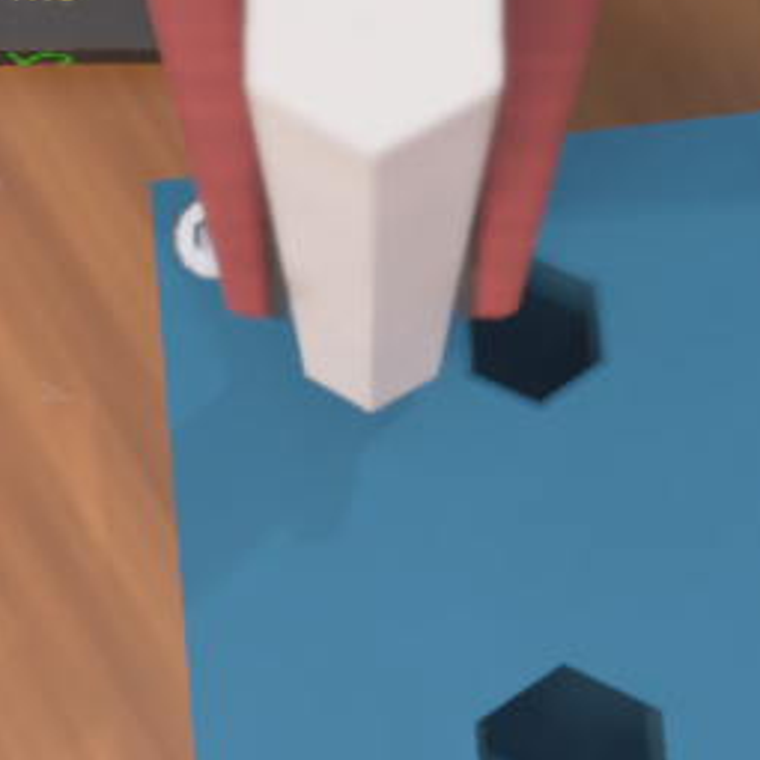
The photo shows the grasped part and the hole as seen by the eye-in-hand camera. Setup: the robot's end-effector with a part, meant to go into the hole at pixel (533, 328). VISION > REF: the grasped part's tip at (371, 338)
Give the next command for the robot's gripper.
Swing the part's rear end 6 deg left and 7 deg down in the image, pivoting on its tip. Twist it 5 deg counterclockwise, as seen from its rear end. Move the part 13 mm right and 1 mm up in the image. Then guide it straight in.
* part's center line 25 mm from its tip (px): (372, 245)
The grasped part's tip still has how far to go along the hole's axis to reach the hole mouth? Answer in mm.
Hard to tell from nearly end-on: about 0 to 10 mm. A look from the side would help.
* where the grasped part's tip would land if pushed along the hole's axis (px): (377, 344)
